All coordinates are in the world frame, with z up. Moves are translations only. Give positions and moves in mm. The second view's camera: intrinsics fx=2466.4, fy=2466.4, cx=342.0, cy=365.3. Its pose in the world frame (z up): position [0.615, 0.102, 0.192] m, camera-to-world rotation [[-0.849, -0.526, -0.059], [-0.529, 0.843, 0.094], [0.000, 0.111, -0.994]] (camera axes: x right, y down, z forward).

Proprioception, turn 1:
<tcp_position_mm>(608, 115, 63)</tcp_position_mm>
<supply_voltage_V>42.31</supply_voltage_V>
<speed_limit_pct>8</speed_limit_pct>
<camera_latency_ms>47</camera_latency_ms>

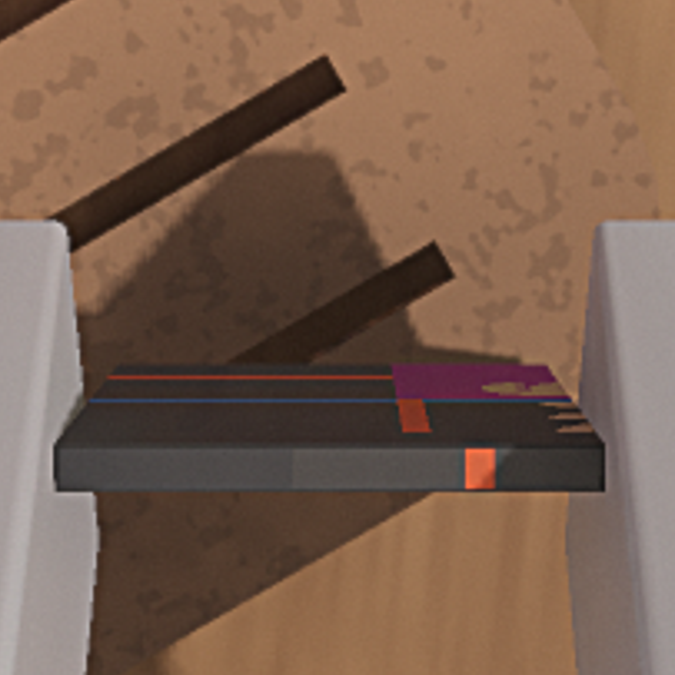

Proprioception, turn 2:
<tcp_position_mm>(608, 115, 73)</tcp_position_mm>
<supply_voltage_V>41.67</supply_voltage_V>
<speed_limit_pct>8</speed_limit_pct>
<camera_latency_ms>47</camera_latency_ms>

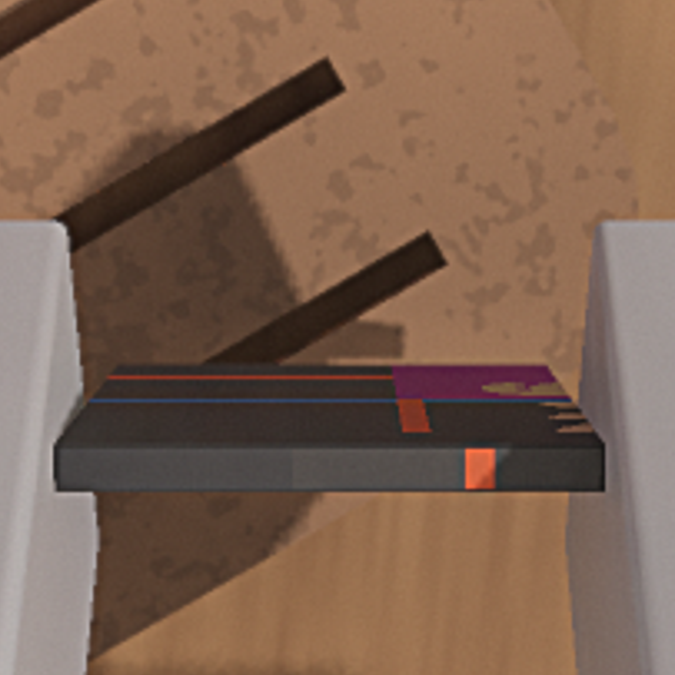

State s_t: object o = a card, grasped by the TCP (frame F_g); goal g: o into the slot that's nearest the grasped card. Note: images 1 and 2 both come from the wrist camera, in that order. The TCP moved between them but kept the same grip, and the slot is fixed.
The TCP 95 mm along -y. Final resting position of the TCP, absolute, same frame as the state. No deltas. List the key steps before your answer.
Now at (608, 115, 73)
Move by (0, -95, 0)
x: 608 + 0 = 608
y: 115 - 95 = 20
z: 73 + 0 = 73
Answer: (608, 20, 73)
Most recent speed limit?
8%
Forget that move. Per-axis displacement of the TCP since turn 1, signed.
(0, 0, 10)
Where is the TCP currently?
(608, 115, 73)
